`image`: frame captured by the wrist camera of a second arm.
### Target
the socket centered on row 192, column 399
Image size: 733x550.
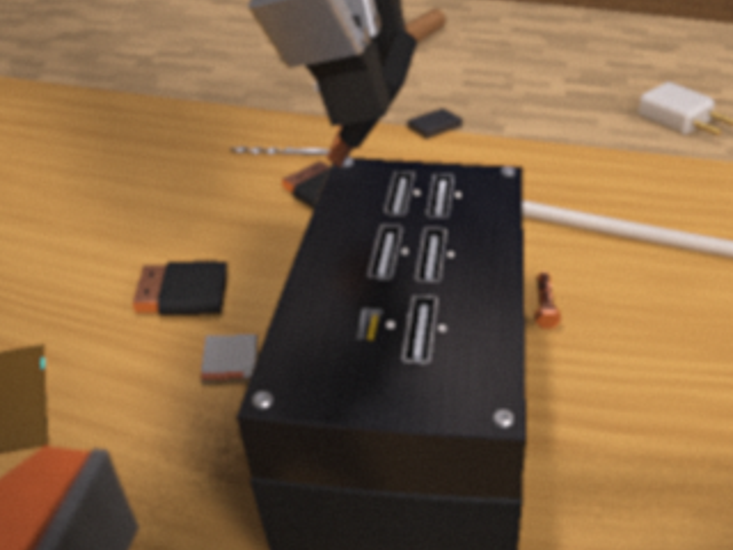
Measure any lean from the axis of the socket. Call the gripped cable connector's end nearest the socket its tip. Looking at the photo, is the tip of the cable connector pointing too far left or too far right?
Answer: It's pointing too far left.

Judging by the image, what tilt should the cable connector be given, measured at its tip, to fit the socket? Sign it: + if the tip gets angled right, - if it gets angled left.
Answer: 29°

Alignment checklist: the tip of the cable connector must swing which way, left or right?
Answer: right

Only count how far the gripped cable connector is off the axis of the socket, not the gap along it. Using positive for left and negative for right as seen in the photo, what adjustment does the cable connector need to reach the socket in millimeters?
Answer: -18.3 mm

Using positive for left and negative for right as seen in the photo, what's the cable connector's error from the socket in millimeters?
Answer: +18.3 mm

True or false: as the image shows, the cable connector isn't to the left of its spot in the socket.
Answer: False

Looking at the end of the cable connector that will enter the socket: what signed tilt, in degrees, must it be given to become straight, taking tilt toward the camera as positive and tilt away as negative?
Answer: 16°

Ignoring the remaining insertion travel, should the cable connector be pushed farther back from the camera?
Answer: Yes.

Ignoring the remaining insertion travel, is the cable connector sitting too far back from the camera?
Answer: No.

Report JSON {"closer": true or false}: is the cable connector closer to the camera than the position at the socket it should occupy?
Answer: {"closer": true}
